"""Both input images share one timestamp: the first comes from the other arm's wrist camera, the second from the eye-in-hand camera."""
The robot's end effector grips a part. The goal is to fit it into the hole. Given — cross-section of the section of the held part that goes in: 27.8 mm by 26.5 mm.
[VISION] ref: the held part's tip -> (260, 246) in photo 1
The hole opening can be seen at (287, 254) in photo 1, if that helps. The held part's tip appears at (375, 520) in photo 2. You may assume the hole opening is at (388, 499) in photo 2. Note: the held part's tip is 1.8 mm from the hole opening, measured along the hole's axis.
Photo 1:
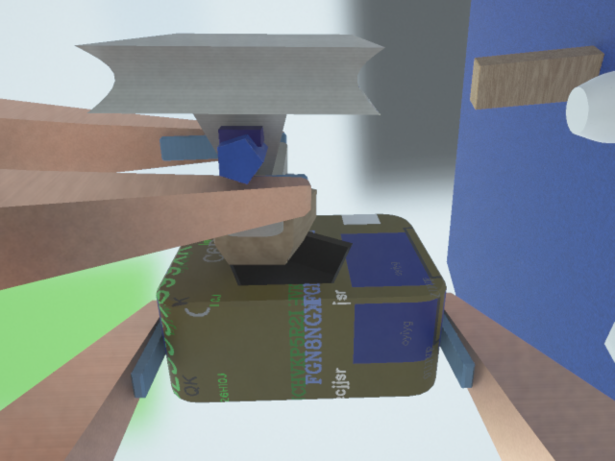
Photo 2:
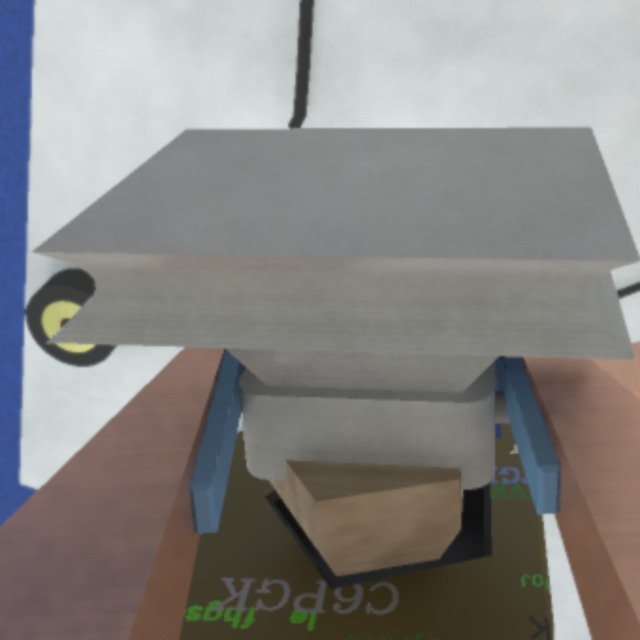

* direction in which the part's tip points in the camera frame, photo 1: [-0.01, 0.91, 0.41]
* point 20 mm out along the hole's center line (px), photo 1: (284, 177)
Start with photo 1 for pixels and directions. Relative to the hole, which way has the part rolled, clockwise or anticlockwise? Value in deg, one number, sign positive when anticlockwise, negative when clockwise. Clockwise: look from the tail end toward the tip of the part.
-1
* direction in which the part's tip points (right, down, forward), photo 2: [0.04, 0.95, 0.30]
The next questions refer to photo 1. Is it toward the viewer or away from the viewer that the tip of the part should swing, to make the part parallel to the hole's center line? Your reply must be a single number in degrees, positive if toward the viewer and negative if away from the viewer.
1
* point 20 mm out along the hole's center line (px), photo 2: (379, 375)
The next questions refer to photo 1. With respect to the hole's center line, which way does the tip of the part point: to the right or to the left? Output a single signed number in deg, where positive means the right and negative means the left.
-1
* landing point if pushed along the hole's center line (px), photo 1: (261, 253)
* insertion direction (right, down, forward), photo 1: [0.01, 0.92, 0.39]
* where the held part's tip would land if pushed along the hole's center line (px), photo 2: (376, 531)
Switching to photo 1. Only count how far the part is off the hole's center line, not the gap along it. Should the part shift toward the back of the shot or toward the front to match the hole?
Toward the front
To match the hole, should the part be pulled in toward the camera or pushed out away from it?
Pulled in
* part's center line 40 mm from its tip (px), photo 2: (361, 243)
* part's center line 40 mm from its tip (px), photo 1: (253, 79)
